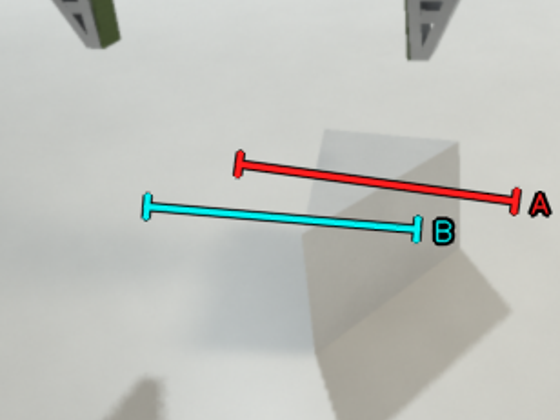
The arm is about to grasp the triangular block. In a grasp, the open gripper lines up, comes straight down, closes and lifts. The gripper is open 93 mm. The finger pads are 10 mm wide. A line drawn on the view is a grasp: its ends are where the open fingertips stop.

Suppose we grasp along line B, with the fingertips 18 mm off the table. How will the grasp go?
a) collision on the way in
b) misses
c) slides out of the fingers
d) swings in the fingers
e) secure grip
a
